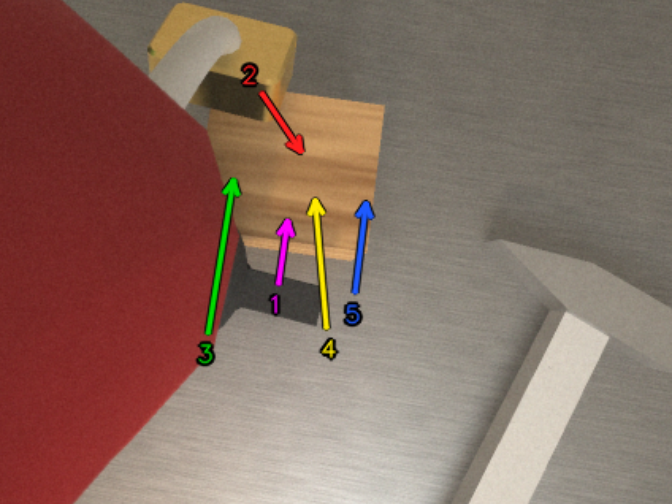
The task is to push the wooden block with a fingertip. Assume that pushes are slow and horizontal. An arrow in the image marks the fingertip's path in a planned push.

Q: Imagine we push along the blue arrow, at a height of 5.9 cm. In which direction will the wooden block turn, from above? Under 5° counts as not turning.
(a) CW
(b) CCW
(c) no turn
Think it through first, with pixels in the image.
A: The push goes from (355, 291) to (366, 203).
In the image, it goes mostly up.
The center of mass is at (290, 181). Projected to the push's height, it's at (289, 174).
The push's line passes right of the center of mass.
Pushing up, right of the center of mass, turns it counterclockwise.
Answer: b
